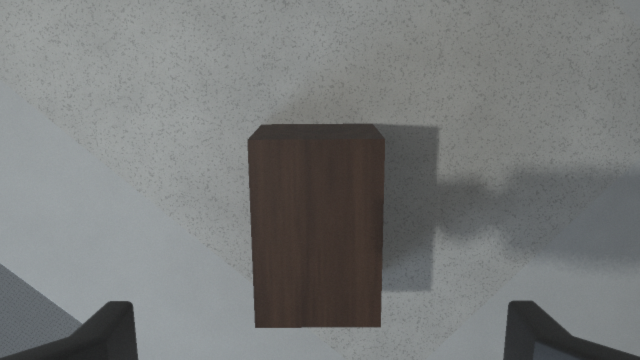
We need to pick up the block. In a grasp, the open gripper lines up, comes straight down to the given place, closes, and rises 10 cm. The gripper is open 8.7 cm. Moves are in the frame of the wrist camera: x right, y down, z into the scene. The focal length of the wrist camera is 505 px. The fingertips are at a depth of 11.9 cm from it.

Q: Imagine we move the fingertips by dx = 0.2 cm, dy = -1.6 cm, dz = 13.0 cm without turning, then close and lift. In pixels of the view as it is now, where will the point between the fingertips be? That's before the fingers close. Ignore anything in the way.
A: (324, 226)

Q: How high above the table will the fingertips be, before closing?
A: 4.0 cm

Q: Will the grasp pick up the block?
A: Yes
